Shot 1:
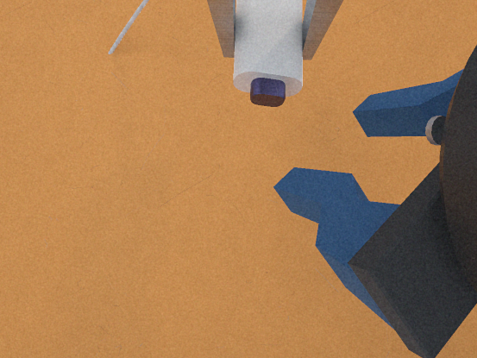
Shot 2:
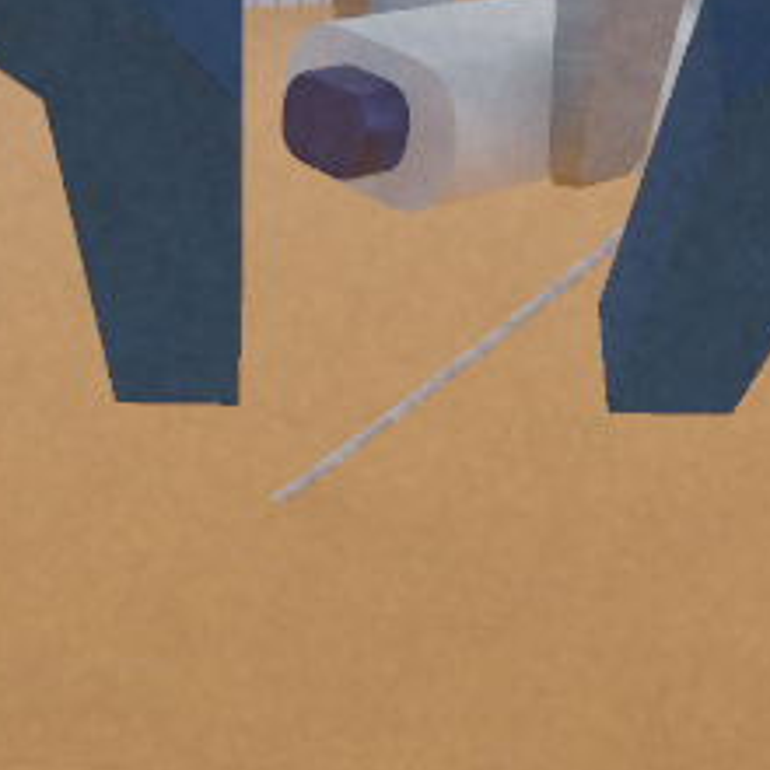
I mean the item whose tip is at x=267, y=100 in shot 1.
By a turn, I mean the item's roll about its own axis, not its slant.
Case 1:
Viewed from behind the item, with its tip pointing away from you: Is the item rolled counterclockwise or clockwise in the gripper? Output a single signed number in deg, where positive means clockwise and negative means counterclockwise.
-12
